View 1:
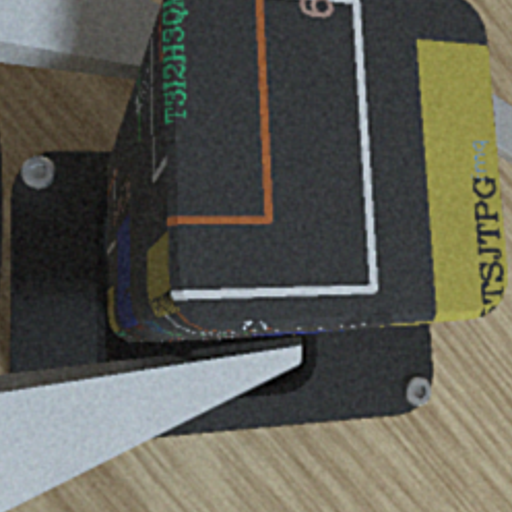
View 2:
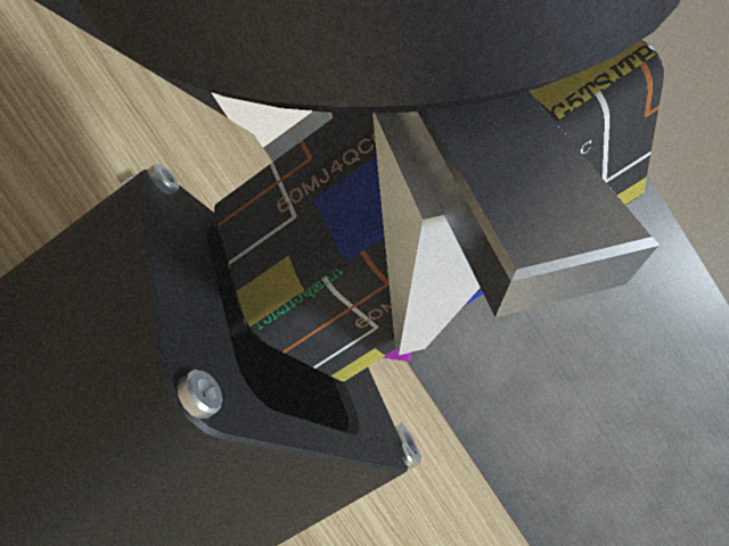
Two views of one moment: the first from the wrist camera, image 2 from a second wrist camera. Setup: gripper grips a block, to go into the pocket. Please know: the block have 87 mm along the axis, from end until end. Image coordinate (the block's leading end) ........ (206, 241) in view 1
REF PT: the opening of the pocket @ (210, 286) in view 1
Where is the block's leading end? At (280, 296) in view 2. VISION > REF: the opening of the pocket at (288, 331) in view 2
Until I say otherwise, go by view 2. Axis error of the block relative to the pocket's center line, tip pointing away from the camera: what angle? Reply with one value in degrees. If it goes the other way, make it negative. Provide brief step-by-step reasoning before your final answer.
If it were straight, the block would be seen about 71° from end-on
It's seen about 71° from end-on
Its back end leans 71 - 71 = 0°
Answer: 0
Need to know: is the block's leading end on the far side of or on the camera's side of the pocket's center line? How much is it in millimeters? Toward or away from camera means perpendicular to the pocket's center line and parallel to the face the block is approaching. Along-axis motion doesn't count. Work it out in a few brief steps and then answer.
View 2: tip at (280, 296), pocket at (288, 331)
View 1: tip at (206, 241), pocket at (210, 286)
Let g be the gap along the axis, d the offset away from view 2's camera, and s the offset downward in view 2
s ≈ -8.5 mm
In view 2 it looks 3.2 mm out along the axis: 0.94 g + 0.35 d + 0.01 s = 3.2
In view 1 it looks 2.7 mm out along the axis: 0.22 g + 0.93 d + 0.31 s = 2.7
Solving: g = 1.5 mm, d = 5.4 mm
Answer: 5.4 mm to the far side
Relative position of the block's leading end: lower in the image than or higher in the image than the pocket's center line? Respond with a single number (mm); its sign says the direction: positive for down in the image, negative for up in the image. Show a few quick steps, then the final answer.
Tip at (280, 296), pocket at (288, 331)
Gap along the axis ≈ 1.6 mm
Pushed straight in, it lands at (275, 299)
Its miss has a component of 33.7 px up in the image
Scale that way ≈ 3.96 px/mm
Offset = 33.7 / 3.96 = 8.5 mm
Answer: -8.5
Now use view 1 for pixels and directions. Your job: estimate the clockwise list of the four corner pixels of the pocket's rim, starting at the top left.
(104, 185), (301, 188), (311, 383), (107, 398)
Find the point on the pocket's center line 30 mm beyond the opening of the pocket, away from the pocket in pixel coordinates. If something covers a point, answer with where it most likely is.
(243, 274)
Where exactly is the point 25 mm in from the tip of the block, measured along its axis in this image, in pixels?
(231, 224)
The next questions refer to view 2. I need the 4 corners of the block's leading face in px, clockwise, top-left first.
(210, 202), (300, 273), (345, 383), (247, 335)
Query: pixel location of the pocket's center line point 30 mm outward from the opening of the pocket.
(390, 265)
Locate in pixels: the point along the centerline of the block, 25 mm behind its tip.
(360, 242)
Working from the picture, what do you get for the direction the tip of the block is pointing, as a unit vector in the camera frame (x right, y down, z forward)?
[-0.83, 0.55, 0.14]
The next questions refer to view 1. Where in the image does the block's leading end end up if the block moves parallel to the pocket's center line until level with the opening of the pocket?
(205, 242)
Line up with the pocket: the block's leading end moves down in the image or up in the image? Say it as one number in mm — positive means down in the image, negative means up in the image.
9.9
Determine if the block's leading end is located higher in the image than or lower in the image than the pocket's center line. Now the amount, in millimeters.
9.9 mm higher
